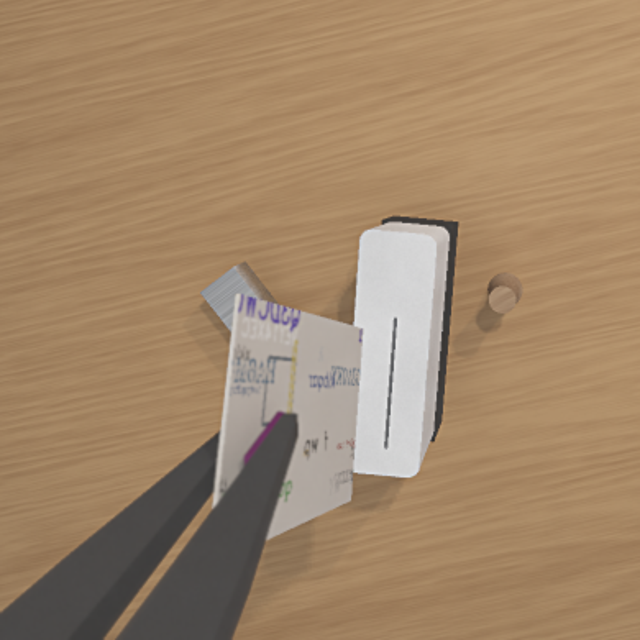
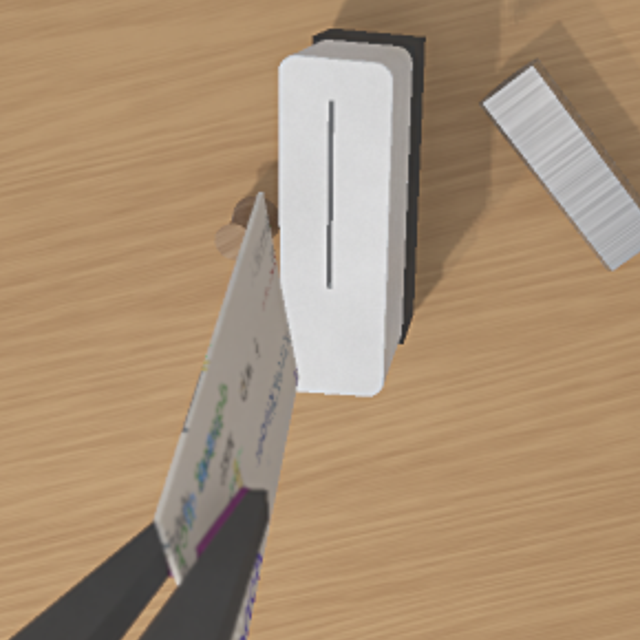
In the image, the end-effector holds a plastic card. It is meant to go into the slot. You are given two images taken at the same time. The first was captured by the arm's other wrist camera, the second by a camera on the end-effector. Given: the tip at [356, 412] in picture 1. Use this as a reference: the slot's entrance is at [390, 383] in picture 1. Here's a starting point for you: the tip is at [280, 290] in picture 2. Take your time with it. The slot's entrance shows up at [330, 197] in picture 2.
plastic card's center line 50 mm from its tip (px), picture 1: [294, 418]
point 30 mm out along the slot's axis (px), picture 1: [373, 409]
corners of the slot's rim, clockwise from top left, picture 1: [393, 319], [397, 319], [387, 447], [383, 447]
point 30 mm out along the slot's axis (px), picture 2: [304, 228]
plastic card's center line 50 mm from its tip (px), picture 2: [239, 456]
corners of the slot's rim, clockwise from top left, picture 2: [328, 103], [334, 103], [331, 286], [326, 285]
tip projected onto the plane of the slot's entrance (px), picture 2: [330, 223]
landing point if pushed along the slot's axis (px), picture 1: [391, 365]
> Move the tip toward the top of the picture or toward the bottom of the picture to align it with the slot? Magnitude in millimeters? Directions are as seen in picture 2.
up, 7.4 mm
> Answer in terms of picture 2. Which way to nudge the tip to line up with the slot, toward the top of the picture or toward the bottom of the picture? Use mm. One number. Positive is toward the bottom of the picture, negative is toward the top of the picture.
-7.4
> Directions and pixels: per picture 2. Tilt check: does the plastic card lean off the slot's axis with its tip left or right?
left
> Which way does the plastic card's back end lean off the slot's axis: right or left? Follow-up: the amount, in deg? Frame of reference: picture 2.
right, 3.7°
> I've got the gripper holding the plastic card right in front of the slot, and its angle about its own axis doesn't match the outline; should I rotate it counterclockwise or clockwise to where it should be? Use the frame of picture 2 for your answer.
Rotate it 4.7° clockwise.
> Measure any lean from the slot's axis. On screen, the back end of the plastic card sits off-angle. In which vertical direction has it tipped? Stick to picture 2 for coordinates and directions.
Down
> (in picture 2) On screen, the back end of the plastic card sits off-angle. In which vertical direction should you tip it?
Up
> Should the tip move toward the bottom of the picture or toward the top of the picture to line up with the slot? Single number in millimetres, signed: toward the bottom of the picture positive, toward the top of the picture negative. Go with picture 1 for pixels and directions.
+7.4
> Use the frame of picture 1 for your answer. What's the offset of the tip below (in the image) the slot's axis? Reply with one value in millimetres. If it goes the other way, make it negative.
-7.4
